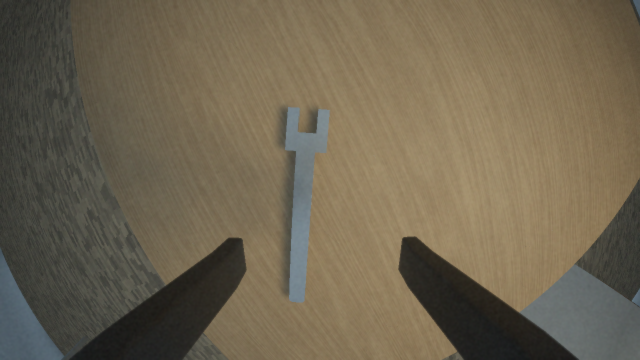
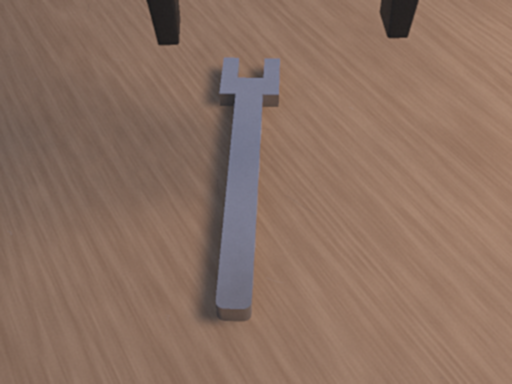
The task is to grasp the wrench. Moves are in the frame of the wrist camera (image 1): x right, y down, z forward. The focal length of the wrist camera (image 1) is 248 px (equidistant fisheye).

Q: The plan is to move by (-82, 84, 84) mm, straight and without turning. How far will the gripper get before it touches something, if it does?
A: All the way

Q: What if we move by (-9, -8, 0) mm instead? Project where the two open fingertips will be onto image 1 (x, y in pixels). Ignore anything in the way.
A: (226, 239) and (383, 240)

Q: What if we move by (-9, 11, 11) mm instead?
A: (236, 267) and (376, 268)

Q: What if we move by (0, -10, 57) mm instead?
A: (267, 218) and (375, 218)

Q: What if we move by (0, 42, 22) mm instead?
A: (259, 307) and (383, 306)

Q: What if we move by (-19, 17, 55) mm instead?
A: (243, 253) and (349, 255)

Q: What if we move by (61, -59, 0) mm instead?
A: (369, 134) and (497, 140)
